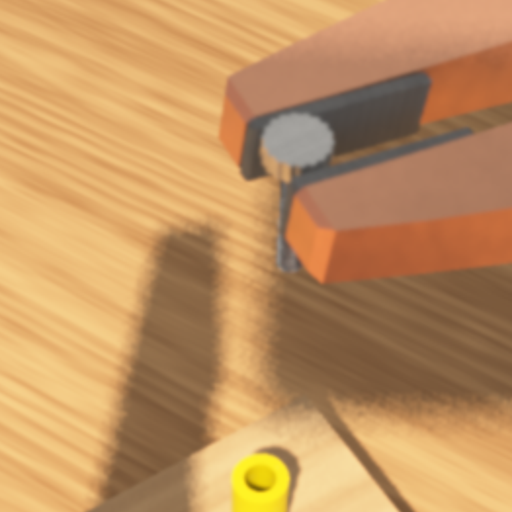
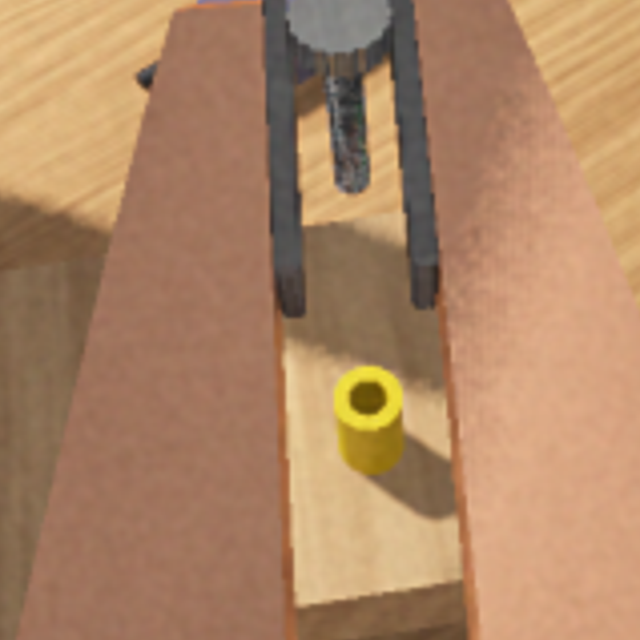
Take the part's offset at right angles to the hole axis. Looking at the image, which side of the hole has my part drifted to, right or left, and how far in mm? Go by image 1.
Right, 2.4 mm

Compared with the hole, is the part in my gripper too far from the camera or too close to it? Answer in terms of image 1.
It's too far from the camera.
